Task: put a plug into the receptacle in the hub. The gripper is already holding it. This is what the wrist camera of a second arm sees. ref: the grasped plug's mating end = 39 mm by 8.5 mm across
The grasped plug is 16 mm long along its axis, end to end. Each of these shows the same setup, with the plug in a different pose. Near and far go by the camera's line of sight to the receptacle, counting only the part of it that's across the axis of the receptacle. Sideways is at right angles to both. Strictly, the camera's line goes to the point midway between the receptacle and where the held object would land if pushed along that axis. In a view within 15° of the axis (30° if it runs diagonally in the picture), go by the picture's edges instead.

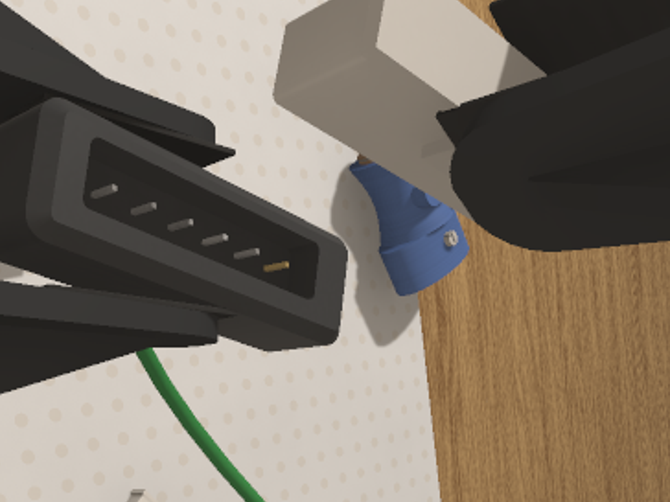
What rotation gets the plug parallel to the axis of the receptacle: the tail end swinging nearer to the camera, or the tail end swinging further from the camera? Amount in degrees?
6 degrees further
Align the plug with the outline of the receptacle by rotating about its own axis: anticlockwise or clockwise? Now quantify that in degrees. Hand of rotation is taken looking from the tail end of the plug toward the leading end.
3 degrees anticlockwise
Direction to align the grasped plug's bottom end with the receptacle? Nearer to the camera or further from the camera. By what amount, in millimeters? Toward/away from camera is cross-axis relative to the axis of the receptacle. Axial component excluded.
1.2 mm nearer
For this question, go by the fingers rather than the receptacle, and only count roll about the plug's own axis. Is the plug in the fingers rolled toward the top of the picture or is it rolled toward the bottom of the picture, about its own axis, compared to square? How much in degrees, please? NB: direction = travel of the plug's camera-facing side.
21 degrees down
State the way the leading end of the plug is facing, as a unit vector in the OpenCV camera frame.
[-0.67, -0.04, 0.74]

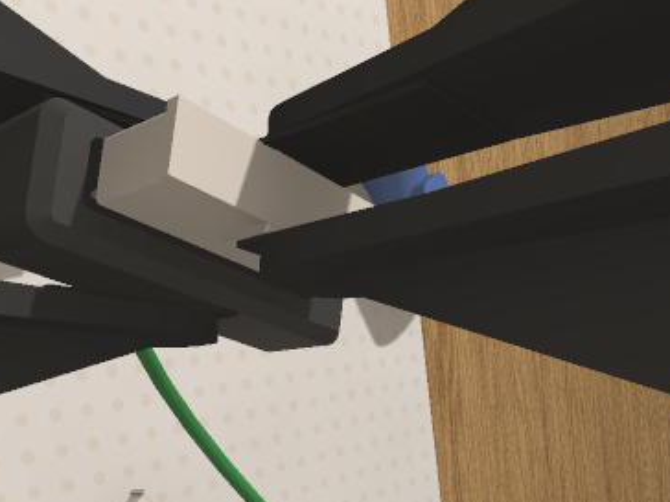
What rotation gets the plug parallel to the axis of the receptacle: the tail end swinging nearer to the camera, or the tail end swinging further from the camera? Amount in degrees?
0 degrees
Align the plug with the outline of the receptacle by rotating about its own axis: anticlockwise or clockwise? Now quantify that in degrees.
0 degrees
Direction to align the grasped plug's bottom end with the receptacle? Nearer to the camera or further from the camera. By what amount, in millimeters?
0.1 mm nearer
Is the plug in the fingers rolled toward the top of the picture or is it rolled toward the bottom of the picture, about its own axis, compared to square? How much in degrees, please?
5 degrees up
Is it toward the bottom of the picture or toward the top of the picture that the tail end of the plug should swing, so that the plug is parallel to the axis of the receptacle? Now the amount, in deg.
0 degrees
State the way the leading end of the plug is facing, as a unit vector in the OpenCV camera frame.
[-0.75, -0.01, 0.66]

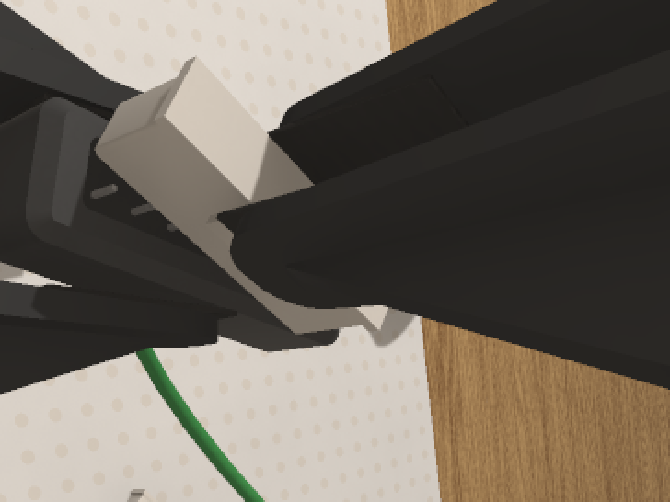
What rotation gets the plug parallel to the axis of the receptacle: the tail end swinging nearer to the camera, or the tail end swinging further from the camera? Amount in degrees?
0 degrees
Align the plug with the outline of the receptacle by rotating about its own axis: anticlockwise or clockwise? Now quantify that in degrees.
20 degrees anticlockwise
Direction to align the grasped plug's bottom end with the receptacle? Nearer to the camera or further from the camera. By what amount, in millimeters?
0.0 mm
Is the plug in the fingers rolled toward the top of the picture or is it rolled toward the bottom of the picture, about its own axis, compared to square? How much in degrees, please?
3 degrees up
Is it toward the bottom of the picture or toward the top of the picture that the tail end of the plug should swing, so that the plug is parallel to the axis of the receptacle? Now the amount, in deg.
0 degrees
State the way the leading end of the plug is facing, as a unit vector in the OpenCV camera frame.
[-0.75, -0.01, 0.66]

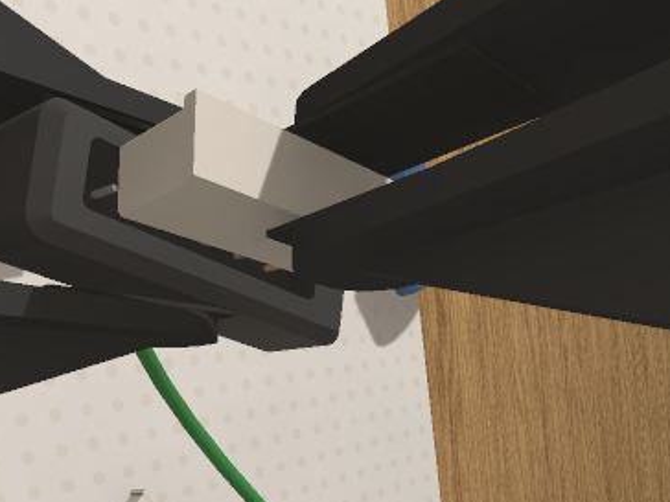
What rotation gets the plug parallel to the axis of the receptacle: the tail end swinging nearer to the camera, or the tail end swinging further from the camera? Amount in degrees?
0 degrees
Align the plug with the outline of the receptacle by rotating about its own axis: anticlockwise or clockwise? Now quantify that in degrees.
4 degrees clockwise
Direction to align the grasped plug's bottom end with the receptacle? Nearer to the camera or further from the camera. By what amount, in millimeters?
2.4 mm further
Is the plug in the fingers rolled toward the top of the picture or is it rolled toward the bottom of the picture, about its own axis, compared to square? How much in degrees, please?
0 degrees
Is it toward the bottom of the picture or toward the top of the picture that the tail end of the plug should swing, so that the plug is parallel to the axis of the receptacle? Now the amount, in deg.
5 degrees down
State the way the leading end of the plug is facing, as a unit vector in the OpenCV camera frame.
[-0.72, 0.06, 0.69]

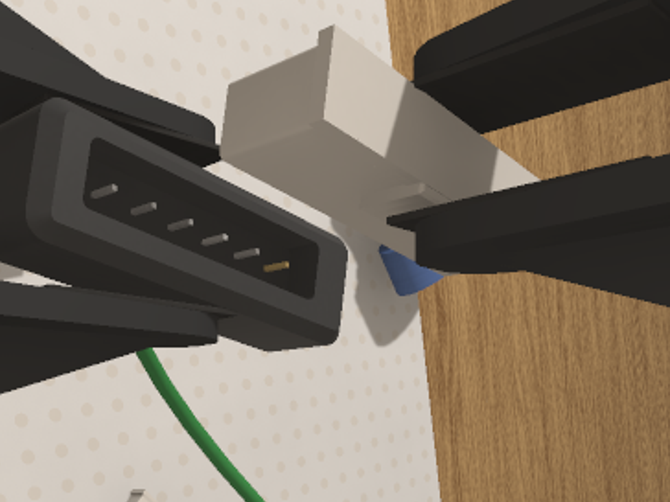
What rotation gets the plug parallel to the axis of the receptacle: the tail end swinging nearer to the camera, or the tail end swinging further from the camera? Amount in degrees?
0 degrees
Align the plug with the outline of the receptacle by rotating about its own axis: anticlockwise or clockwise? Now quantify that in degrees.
0 degrees
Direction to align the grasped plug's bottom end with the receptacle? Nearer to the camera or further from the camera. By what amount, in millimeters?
0.3 mm further
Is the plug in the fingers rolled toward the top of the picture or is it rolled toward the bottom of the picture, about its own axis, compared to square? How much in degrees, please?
10 degrees up
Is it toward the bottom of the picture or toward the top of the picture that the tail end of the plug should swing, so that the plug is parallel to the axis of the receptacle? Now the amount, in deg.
0 degrees
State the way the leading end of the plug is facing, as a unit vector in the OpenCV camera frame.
[-0.75, -0.01, 0.66]

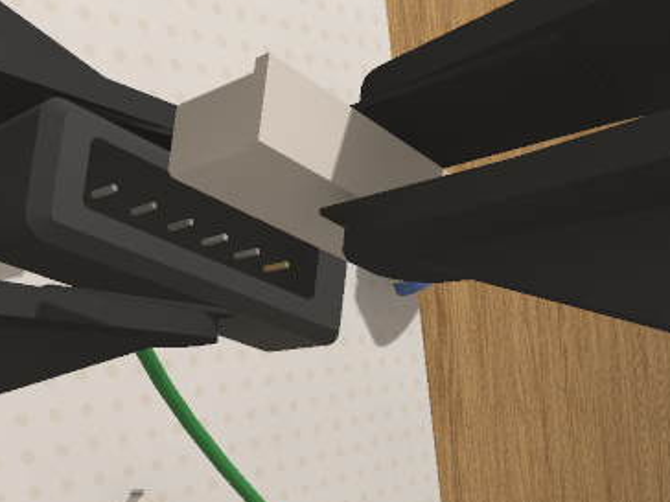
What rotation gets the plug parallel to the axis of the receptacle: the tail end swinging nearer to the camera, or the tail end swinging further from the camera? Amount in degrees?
0 degrees
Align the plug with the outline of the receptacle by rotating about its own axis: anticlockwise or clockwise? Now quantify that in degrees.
0 degrees
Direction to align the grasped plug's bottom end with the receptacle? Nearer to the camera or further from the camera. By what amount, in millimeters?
0.0 mm
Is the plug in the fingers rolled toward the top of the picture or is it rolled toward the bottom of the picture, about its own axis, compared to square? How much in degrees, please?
0 degrees
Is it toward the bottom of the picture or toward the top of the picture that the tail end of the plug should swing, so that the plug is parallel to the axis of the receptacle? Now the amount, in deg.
0 degrees
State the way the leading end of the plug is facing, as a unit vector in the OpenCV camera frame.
[-0.75, -0.01, 0.66]

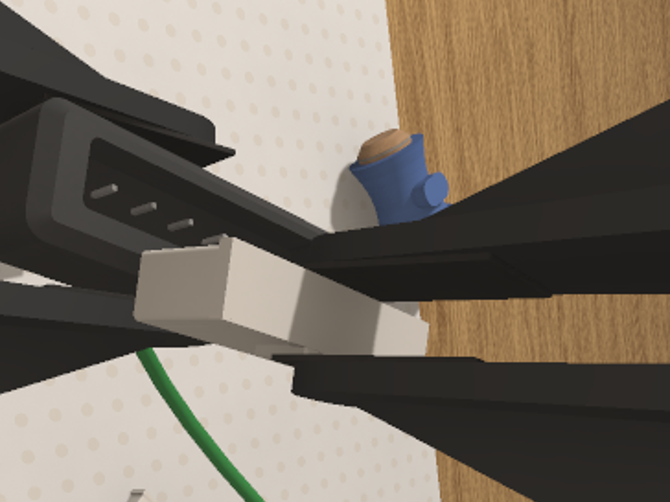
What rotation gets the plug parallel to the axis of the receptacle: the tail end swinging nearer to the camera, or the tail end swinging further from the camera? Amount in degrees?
4 degrees nearer
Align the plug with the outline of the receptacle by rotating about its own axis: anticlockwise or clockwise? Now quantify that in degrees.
3 degrees clockwise
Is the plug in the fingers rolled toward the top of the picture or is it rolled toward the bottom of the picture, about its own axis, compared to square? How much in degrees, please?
0 degrees
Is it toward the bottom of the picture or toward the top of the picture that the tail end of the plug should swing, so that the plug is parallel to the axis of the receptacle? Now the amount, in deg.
6 degrees up
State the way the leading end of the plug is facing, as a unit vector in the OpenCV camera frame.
[-0.81, -0.09, 0.58]
